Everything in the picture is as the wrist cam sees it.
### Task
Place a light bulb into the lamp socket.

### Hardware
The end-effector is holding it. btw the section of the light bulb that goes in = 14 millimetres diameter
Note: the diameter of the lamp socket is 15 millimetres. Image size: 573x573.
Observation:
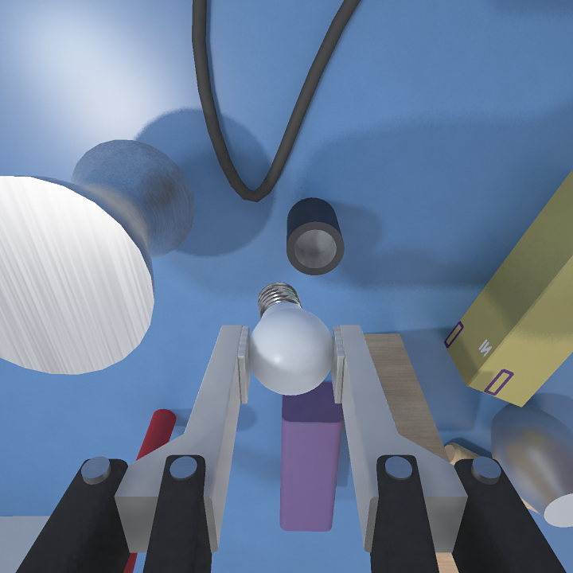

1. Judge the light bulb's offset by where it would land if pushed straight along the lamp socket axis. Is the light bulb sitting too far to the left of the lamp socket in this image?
Yes
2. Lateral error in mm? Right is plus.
-13.5 mm
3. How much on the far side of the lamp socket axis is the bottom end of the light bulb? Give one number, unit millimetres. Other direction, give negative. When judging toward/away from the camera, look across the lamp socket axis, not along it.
+10.2
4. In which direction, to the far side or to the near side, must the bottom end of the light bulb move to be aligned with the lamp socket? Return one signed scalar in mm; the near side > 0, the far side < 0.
+10.2
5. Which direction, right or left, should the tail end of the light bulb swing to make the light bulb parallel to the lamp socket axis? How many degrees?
9° left
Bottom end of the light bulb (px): (277, 299)
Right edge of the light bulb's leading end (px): (297, 297)
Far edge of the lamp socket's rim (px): (315, 268)
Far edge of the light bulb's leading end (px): (278, 316)
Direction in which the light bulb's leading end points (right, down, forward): [-0.15, -0.45, 0.88]
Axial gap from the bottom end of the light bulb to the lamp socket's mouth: 17.9 mm
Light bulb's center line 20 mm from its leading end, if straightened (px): (275, 333)
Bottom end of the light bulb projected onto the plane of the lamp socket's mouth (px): (279, 275)
